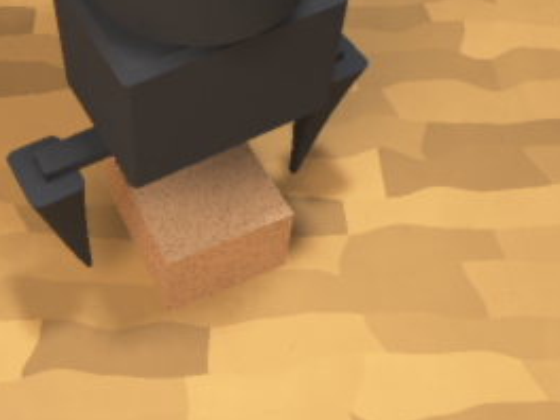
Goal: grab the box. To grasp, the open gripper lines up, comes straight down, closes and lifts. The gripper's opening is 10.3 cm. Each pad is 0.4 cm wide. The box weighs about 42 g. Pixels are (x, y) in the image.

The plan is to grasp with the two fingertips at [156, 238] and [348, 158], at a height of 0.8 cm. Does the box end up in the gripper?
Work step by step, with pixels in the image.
Way in: a finger hits the box at [152, 193].
Answer: No.
